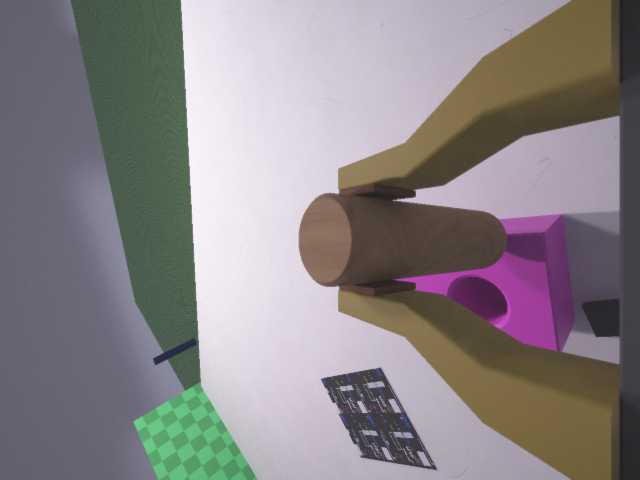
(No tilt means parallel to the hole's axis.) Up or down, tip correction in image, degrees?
Up 14°
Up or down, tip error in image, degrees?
Down 14°
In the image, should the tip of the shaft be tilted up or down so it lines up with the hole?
up
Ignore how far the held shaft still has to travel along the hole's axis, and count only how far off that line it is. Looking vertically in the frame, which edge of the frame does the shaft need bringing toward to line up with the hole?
The bottom edge
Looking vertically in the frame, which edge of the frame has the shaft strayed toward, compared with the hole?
The top edge
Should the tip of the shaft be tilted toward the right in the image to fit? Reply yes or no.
no
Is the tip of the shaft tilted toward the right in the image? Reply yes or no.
yes
